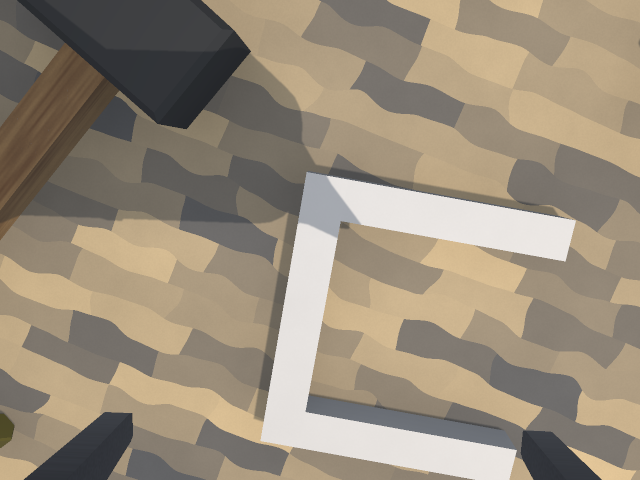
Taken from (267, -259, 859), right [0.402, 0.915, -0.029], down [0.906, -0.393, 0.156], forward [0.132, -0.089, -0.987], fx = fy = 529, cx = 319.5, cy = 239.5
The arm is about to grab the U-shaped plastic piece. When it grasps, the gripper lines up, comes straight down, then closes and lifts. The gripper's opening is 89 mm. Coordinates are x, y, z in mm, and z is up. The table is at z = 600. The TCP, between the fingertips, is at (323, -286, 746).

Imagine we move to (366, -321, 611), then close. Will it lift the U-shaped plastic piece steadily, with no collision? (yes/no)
yes
